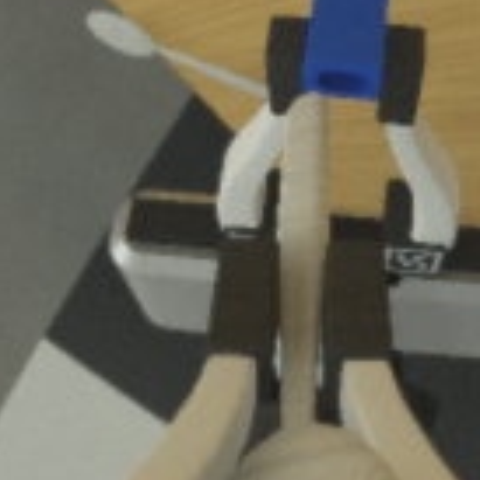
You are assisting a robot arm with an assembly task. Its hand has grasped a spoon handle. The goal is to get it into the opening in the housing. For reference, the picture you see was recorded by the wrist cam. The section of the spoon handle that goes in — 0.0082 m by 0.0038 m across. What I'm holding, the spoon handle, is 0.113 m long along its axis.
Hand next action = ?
Swing the spoon handle's rear end 3° left and 21° to the far side, pivoting on its leading end. Twist it 31° clockwise, as seen from its rear end. Move the spoon handle 5.8 mm right and 0.9 mm to the near side. Then guide it straight in.

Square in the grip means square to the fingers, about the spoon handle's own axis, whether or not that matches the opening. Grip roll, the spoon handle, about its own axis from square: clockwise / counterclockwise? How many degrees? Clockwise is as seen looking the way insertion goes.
Hard to tell from this view: somewhere between 22° counterclockwise and 52° counterclockwise. I'd look again from closer, or from another side.

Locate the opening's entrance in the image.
(342, 82)

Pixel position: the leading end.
(308, 99)

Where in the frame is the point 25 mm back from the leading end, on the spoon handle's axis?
(305, 182)

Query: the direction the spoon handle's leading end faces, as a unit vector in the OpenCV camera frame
[0.01, -0.62, 0.78]

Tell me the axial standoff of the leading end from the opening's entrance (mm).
4.2

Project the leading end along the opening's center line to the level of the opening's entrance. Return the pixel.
(310, 81)
